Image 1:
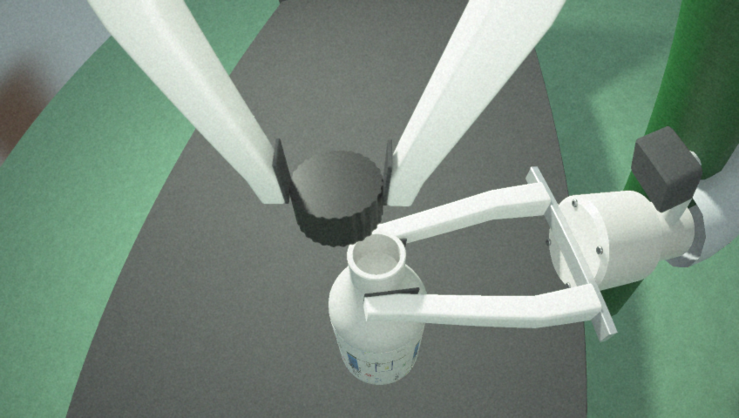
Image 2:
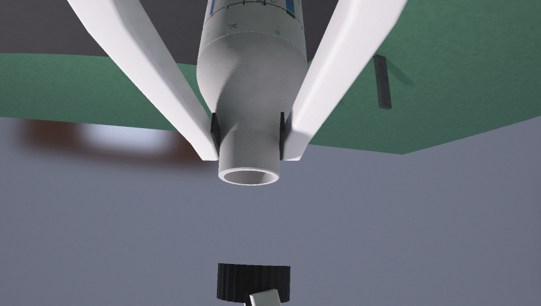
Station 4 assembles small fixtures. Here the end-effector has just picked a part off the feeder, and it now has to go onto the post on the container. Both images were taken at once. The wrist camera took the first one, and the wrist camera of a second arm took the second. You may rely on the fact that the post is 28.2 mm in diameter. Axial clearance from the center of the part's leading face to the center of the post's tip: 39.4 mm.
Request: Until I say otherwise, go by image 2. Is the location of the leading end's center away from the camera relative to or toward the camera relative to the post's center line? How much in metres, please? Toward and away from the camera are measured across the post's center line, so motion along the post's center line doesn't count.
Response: Away, 0.0143 m
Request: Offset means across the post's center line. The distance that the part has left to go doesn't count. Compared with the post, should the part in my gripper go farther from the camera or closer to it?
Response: It should go closer to the camera.
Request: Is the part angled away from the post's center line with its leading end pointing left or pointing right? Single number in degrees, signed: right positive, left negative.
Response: 2
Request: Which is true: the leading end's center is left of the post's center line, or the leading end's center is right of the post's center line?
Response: Right
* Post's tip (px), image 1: [376, 253]
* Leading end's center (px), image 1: [339, 211]
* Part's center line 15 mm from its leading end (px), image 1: [335, 185]
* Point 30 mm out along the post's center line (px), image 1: [375, 215]
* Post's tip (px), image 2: [249, 178]
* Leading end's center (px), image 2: [254, 265]
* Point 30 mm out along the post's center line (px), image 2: [248, 243]
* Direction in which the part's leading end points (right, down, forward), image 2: [0.03, -0.93, 0.36]
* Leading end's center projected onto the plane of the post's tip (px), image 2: [255, 185]
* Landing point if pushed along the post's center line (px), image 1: [347, 262]
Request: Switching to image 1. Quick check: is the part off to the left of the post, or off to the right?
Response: It's off to the left.
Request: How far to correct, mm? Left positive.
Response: -14.3 mm
